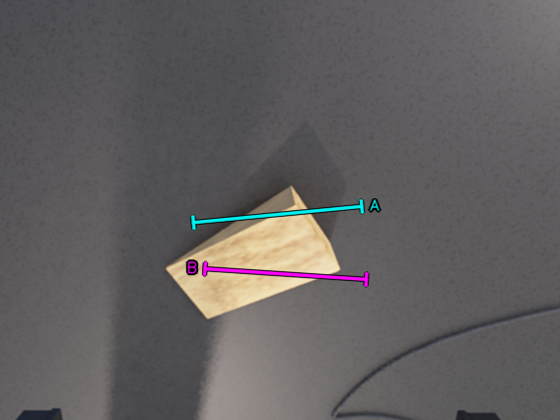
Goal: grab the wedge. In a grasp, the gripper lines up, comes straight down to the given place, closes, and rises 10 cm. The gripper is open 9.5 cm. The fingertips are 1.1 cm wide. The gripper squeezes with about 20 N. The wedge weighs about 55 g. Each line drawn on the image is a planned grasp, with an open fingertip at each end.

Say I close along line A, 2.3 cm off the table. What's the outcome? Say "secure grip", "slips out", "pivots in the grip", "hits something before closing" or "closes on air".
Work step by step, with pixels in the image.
Open fingertips: (193, 222) and (361, 206)
Way in: clear.
The fingers overlap it by 1.6 cm from their tips.
They meet a corner or a slope.
That's too steep for friction to hold.
Answer: slips out
